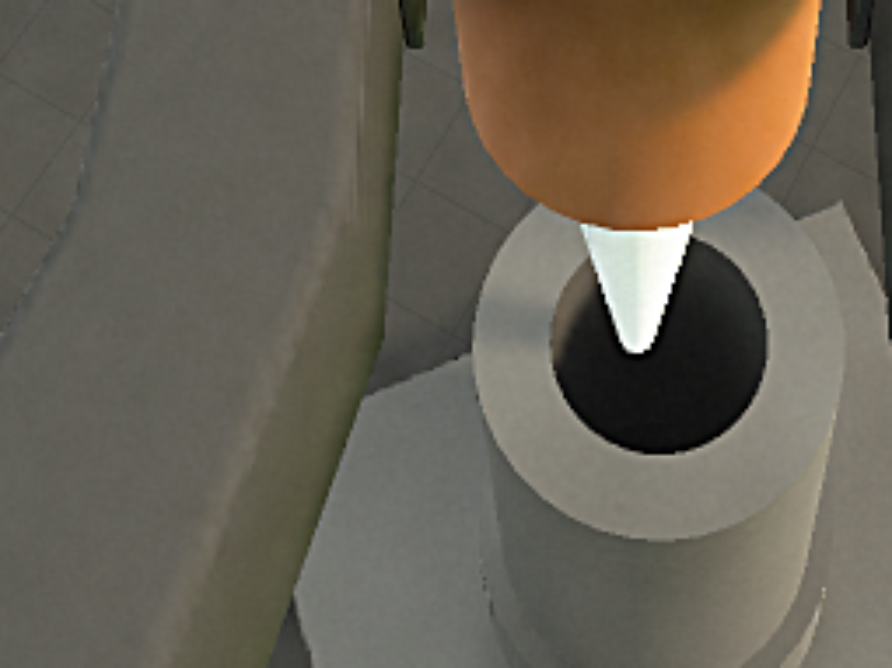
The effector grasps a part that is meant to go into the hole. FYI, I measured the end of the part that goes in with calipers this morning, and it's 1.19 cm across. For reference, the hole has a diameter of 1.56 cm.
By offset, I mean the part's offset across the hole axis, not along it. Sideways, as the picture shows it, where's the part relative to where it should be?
Too far left
